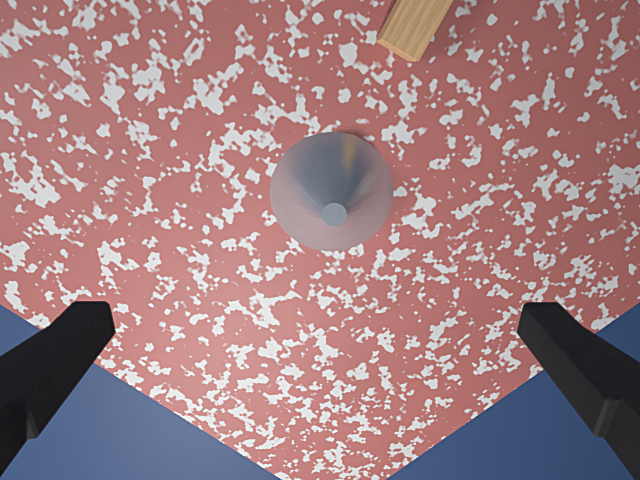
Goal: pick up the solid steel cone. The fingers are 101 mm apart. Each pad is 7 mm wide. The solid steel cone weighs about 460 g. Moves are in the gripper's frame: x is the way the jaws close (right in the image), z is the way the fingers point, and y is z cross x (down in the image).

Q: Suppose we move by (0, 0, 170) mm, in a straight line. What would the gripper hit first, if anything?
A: The table
